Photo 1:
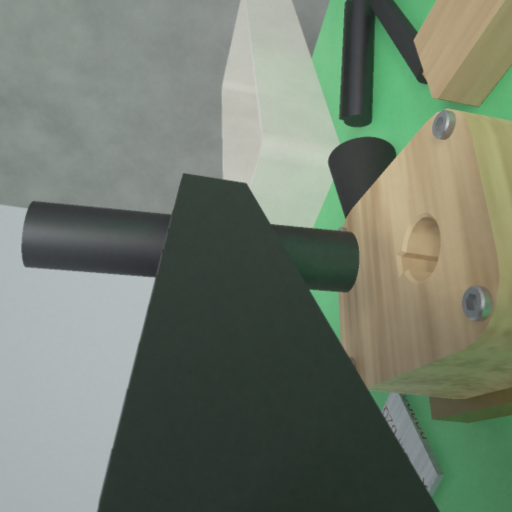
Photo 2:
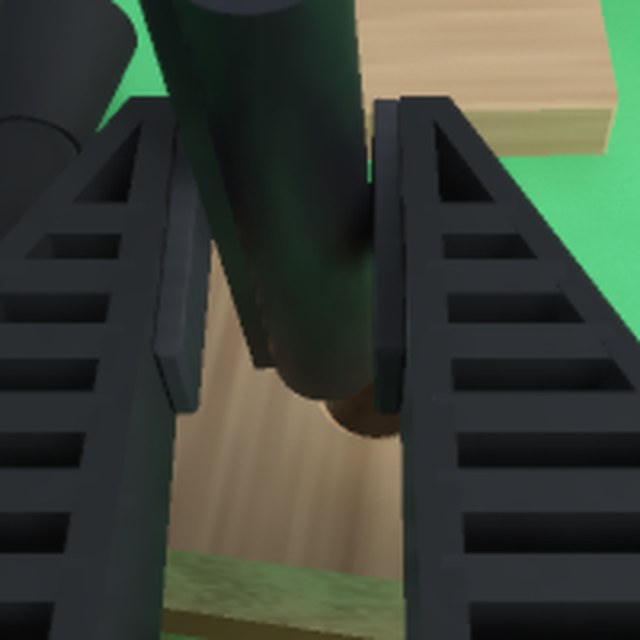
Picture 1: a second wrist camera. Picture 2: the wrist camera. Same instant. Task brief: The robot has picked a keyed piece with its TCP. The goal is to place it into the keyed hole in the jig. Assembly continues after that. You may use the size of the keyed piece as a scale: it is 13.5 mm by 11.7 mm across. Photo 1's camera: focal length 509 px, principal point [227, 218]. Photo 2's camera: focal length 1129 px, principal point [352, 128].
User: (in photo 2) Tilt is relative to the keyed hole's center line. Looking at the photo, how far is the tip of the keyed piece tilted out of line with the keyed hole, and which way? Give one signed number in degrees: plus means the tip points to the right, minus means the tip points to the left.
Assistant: 2°
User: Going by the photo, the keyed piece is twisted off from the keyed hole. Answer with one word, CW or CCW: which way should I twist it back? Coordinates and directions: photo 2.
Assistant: CW
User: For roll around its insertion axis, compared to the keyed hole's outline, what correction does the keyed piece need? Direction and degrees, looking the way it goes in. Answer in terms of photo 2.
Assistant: Clockwise 13°
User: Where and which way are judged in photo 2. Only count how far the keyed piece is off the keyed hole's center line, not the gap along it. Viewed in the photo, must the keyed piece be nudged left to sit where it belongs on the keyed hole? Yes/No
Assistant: No
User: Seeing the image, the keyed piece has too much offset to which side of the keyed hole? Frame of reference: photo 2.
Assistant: The left
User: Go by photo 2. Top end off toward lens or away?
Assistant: toward
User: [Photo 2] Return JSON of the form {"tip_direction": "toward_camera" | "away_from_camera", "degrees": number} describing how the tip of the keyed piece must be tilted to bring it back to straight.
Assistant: {"tip_direction": "toward_camera", "degrees": 2}
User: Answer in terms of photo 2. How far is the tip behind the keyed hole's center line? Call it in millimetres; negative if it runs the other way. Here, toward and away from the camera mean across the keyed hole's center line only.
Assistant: -2
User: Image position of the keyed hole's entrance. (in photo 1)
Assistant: [419, 248]
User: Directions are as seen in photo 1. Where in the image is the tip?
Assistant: [346, 261]
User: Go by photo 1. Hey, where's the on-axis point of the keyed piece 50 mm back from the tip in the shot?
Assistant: [77, 238]
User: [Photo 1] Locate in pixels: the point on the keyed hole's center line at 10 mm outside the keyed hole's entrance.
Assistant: [370, 241]
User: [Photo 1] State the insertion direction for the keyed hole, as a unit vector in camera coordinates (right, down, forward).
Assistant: [0.98, 0.14, 0.14]
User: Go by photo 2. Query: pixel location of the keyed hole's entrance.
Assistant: [375, 383]
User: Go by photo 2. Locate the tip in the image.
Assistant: [328, 348]
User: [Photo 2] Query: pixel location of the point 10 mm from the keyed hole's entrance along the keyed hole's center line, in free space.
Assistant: [374, 341]
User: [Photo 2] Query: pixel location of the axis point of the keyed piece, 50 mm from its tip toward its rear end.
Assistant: [270, 29]
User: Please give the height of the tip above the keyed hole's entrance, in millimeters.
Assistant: 13 mm
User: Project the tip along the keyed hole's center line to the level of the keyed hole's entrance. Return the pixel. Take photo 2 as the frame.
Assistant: [333, 402]
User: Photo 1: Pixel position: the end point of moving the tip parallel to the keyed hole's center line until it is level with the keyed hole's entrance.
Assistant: [409, 270]
